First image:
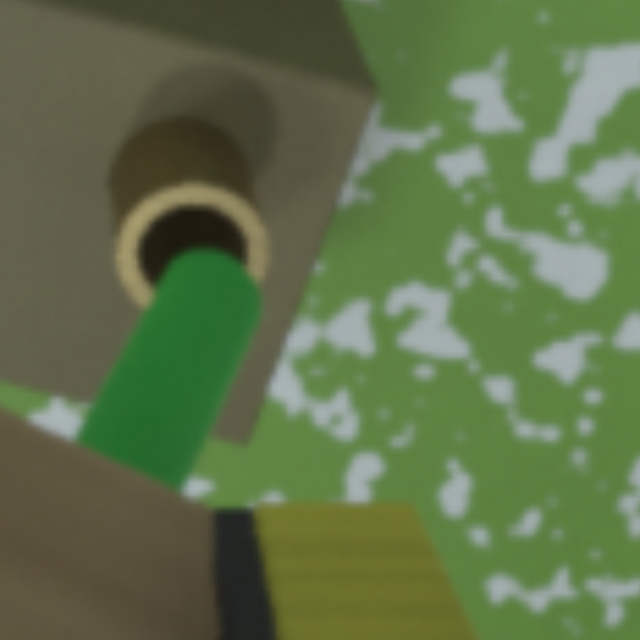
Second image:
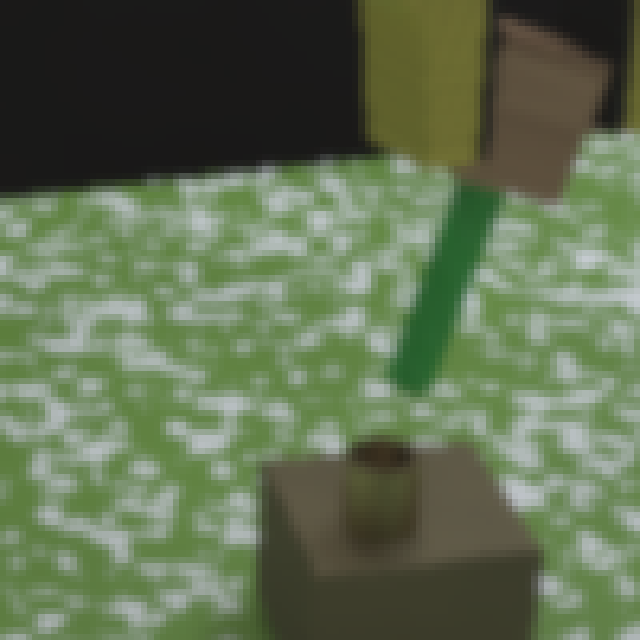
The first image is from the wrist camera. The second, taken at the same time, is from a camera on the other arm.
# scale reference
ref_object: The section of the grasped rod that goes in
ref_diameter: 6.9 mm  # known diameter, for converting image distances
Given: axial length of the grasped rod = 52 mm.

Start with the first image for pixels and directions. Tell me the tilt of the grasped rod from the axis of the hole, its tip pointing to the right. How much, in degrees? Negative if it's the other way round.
19

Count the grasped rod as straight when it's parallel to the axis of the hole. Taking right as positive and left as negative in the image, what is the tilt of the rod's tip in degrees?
19°

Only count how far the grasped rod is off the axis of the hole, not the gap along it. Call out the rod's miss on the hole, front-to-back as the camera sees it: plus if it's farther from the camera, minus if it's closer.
-4.2 mm

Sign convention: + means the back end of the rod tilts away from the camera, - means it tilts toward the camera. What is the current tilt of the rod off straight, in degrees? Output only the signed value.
-5

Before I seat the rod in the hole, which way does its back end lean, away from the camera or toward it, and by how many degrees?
Toward the camera, by 5 degrees.
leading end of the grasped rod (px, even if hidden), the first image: [215, 290]
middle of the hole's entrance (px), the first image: [192, 254]
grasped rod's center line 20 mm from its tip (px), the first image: [133, 455]
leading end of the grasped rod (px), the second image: [405, 388]
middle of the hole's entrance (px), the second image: [384, 454]
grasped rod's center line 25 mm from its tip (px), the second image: [469, 221]
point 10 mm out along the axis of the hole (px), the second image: [388, 392]
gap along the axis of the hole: 12.8 mm
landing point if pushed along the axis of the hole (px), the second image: [399, 468]
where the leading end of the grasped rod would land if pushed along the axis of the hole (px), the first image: [197, 200]
